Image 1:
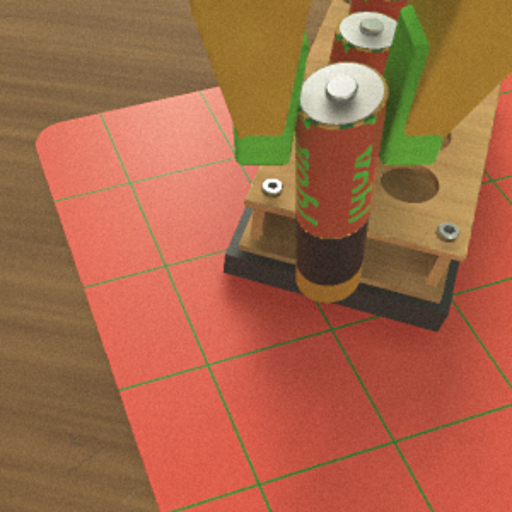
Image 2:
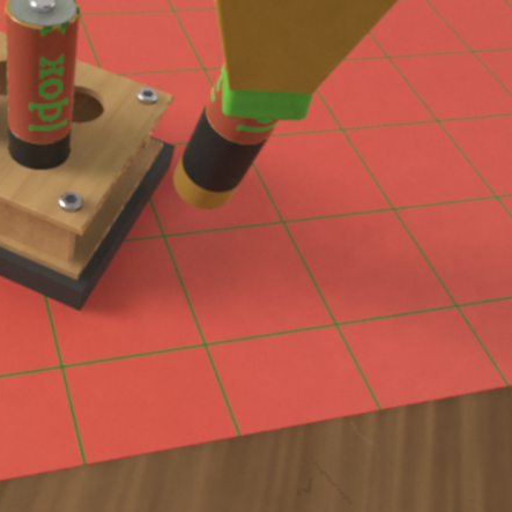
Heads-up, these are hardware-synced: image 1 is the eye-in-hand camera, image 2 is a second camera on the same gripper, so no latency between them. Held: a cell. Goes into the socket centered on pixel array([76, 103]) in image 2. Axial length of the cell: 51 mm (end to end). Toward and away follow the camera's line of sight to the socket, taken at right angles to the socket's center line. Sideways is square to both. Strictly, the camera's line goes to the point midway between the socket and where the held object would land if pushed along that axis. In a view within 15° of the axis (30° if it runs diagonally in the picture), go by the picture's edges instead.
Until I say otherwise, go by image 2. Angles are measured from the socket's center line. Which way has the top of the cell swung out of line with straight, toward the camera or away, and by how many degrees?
Toward the camera, 10°
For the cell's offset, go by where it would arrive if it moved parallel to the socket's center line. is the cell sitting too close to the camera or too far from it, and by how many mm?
too close to the camera, 23 mm
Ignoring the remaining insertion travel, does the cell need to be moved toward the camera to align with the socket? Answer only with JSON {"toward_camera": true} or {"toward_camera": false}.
{"toward_camera": false}
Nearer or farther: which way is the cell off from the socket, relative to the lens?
Nearer
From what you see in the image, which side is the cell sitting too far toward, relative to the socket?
The right
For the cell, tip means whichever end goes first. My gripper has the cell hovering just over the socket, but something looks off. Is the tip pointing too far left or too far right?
Too far left.
